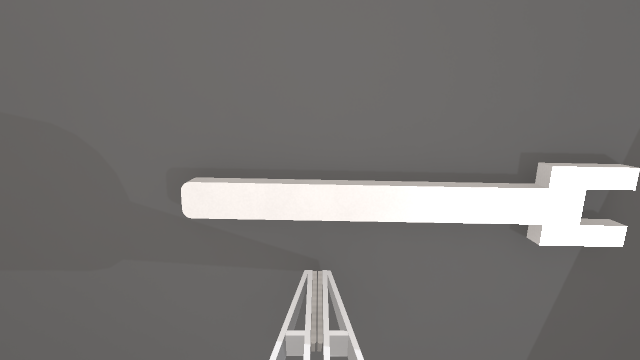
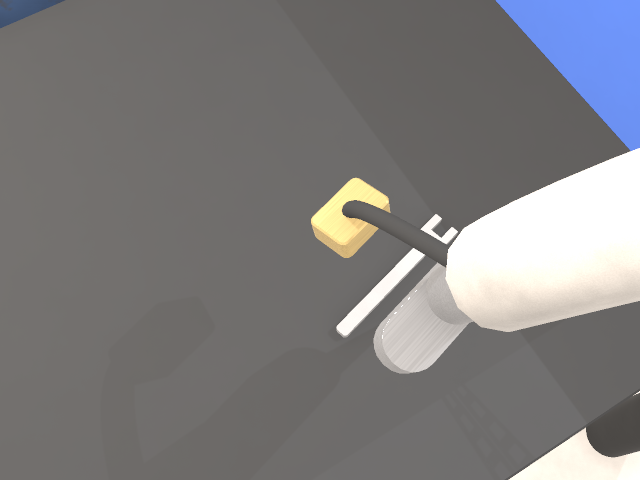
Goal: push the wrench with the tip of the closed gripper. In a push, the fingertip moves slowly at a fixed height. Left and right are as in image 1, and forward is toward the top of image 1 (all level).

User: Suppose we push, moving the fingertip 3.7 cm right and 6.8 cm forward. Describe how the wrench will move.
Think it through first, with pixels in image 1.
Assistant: The push goes from (317, 274) to (427, 86).
In image 1, it goes mostly up.
The center of mass is at (425, 201).
The push's line passes left of the center of mass.
Pushing up, left of the center of mass, turns it clockwise.
Answer: It slides, and turns clockwise by about 40° (seen from above).
